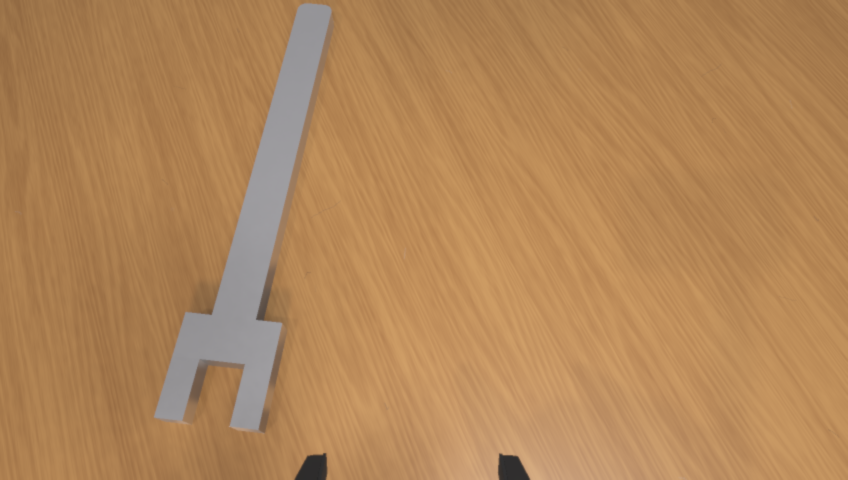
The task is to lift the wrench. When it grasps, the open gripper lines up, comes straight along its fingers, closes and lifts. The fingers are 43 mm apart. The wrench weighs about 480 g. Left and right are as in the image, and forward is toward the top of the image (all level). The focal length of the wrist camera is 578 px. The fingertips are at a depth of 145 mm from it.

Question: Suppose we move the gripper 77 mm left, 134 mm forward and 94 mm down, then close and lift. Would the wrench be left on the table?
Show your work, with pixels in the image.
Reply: Open fingertips: (215, 188) and (303, 189)
Their height above the table: 8 mm
Way in: clear.
The fingers overlap it by 8 mm from their tips.
Width at the pads: 20 mm
Once gripped, the pads press on it about 5° from head-on.
Weight: about 480 g
Center of mass: (268, 201)
The pads can hold that.
Answer: No
